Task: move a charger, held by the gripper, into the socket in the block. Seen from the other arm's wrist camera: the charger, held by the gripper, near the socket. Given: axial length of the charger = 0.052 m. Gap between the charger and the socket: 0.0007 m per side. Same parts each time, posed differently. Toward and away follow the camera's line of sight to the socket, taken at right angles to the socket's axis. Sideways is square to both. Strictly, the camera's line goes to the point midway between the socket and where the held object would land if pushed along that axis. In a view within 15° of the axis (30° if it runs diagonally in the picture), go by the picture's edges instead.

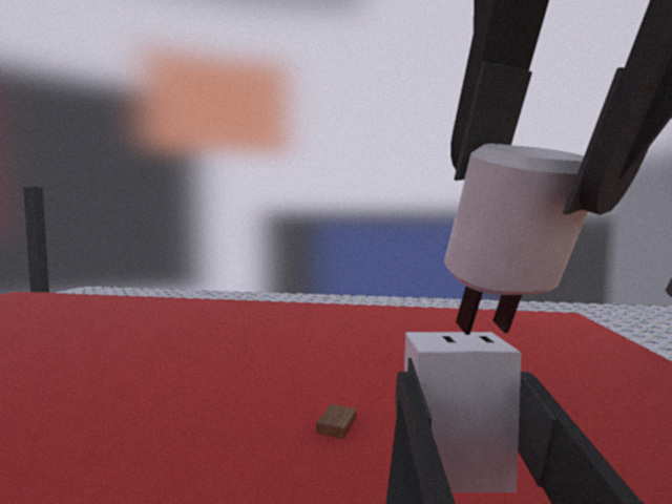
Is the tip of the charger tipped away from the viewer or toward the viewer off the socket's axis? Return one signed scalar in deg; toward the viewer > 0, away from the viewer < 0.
-18

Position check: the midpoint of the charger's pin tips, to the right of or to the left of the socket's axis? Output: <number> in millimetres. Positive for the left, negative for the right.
-4.1

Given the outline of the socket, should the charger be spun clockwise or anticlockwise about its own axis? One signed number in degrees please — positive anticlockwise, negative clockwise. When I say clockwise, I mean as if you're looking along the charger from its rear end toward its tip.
-12

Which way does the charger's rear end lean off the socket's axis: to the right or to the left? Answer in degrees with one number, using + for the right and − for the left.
+13

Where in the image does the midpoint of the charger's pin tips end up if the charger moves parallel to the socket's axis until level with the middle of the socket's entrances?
(480, 352)

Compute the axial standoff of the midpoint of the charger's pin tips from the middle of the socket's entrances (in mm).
7.3 mm

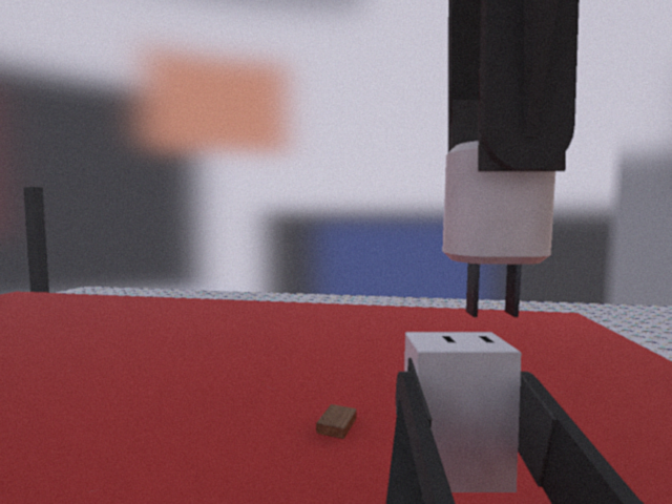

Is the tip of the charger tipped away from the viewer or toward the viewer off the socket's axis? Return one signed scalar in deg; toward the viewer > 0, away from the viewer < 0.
-2

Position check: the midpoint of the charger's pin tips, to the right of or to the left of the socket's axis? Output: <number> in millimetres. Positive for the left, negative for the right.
-7.2

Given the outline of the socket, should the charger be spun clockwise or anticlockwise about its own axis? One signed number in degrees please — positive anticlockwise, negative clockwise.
-1

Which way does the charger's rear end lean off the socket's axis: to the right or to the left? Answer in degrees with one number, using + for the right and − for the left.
+1

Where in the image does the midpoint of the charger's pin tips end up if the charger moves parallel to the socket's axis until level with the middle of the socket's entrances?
(490, 346)

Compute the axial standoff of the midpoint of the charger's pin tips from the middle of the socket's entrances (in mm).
10.0 mm
